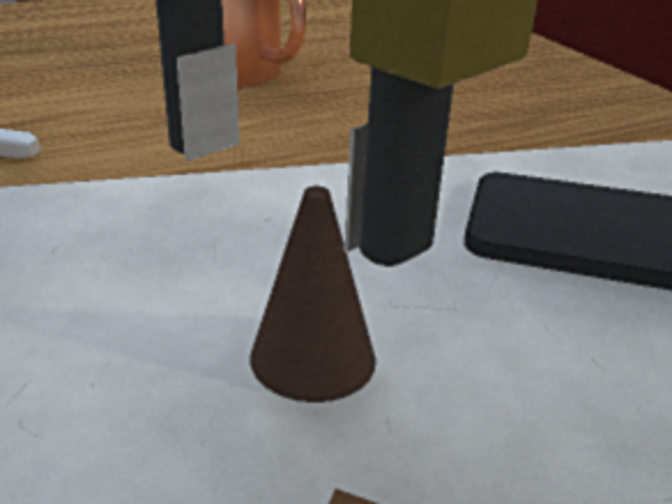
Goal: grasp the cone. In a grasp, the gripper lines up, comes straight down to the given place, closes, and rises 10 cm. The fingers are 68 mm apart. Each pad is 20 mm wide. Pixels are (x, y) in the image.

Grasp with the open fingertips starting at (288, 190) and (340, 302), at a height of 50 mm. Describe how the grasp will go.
It's held firmly, and lifts cleanly.
